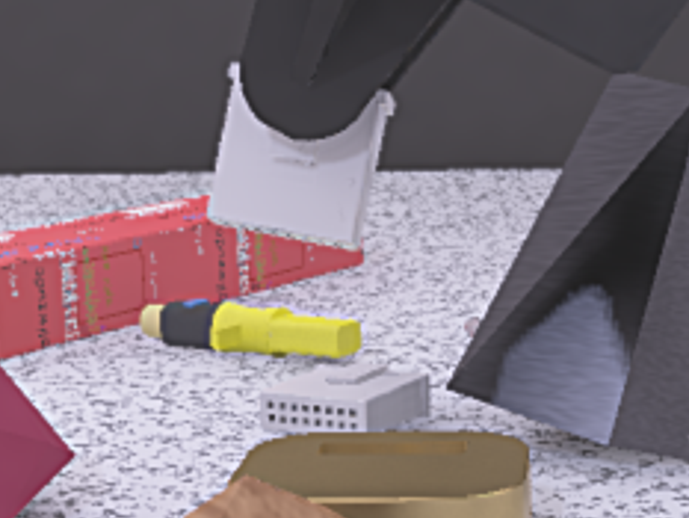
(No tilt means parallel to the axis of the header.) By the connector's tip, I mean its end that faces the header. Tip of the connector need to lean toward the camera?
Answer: No

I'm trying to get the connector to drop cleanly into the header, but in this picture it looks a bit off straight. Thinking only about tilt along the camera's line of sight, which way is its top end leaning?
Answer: Away from the camera

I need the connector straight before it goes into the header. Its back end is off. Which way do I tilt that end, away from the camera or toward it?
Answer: Toward the camera.

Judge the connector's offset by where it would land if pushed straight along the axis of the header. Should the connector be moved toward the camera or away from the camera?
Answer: toward the camera

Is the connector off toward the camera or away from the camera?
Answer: away from the camera

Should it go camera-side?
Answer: Yes.

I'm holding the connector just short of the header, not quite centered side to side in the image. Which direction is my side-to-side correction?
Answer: Rightward.

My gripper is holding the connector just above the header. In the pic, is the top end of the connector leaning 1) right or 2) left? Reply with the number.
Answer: 1

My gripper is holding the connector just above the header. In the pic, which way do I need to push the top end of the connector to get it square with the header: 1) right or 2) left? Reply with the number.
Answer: 2
